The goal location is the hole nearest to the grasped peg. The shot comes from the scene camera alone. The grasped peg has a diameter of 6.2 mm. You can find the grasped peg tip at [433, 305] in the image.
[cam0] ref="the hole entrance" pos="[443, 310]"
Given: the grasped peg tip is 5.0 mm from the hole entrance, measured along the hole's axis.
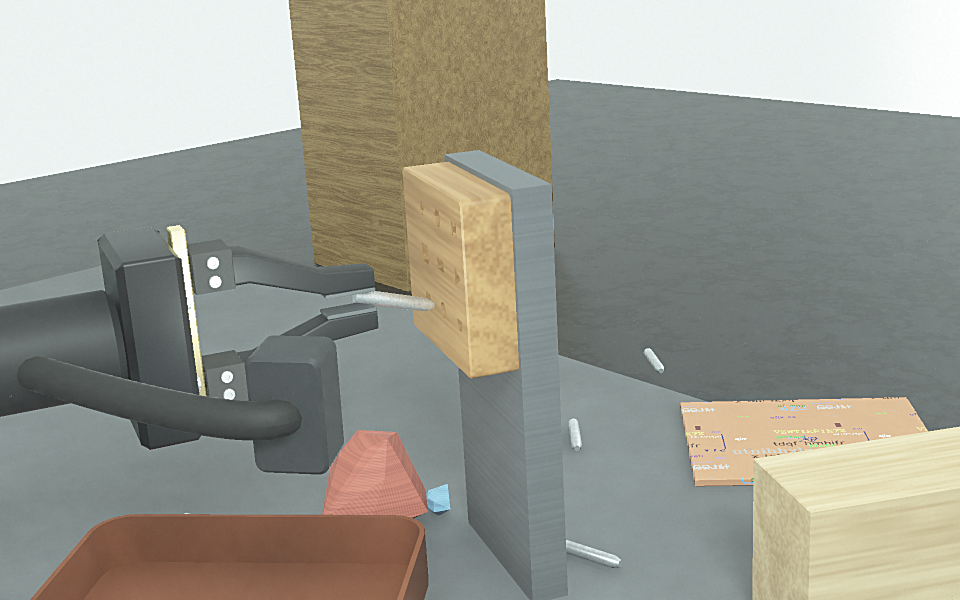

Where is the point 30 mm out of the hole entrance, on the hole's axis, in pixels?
[379, 320]
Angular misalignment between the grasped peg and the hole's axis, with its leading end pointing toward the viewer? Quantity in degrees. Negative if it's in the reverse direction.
-5.2
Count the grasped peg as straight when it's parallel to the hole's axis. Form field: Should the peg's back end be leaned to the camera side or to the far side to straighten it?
The back end should be leaned 5.2° to the far side.
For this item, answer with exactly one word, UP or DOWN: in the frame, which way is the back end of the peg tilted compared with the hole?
UP
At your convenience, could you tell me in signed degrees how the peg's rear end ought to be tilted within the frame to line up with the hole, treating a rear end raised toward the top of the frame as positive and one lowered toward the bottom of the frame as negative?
-15.7°
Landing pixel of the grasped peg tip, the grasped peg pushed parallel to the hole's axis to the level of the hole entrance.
[443, 303]
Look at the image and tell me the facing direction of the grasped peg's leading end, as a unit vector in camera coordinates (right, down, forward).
[0.92, 0.12, 0.38]
